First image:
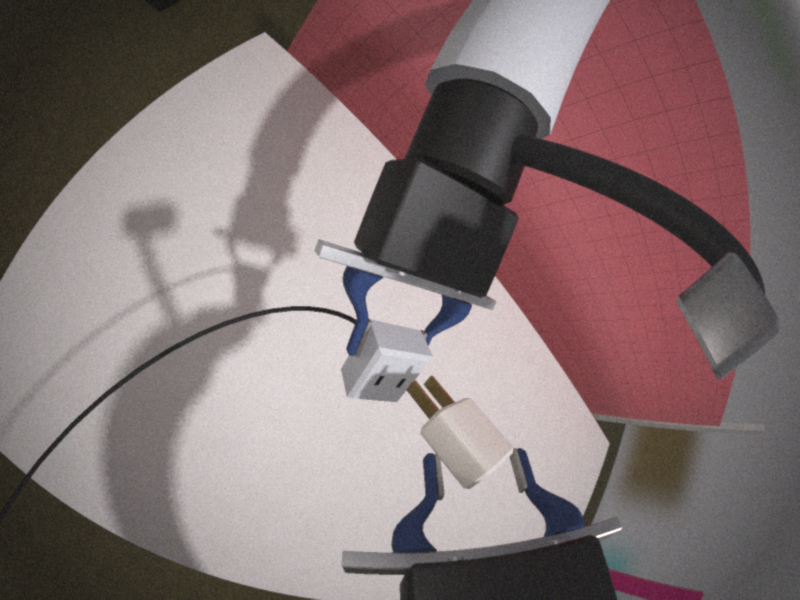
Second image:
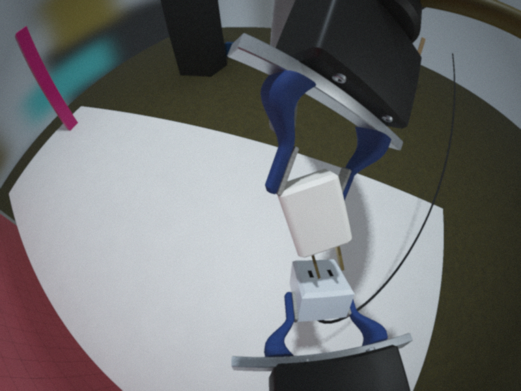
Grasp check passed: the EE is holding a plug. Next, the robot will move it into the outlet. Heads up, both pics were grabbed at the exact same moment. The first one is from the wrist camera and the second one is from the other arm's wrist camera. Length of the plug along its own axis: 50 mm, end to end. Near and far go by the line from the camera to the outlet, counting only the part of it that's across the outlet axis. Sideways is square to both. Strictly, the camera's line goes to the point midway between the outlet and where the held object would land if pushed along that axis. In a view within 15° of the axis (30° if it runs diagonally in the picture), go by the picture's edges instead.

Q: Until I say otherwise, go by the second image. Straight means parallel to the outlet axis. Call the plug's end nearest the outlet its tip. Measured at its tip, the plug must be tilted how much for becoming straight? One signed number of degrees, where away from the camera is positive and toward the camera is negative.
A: -9°
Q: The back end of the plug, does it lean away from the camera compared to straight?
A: No
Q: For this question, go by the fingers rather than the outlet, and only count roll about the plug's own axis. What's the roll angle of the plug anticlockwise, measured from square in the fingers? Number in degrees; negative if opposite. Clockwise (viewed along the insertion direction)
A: -33
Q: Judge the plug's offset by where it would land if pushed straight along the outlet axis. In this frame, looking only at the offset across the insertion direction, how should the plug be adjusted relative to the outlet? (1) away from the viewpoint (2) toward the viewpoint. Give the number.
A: 1
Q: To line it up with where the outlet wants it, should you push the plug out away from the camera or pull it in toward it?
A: Push out
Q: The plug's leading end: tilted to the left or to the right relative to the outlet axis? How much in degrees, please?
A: 20° right
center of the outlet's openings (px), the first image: (390, 381)
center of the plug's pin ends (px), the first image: (419, 381)
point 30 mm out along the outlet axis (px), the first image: (408, 433)
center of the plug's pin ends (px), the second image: (330, 271)
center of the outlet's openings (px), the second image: (320, 273)
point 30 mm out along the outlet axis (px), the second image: (328, 229)
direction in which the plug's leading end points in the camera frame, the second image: [0.34, 0.91, 0.25]
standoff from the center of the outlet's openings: 13.6 mm
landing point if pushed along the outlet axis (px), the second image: (325, 291)
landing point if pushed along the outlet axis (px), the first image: (410, 359)
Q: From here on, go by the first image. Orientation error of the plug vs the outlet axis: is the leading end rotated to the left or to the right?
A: left
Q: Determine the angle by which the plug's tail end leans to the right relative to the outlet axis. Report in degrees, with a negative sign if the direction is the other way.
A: 16
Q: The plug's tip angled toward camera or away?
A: toward
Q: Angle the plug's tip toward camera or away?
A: away
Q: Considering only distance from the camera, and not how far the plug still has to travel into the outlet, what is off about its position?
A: It is too close to the camera
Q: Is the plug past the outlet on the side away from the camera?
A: No
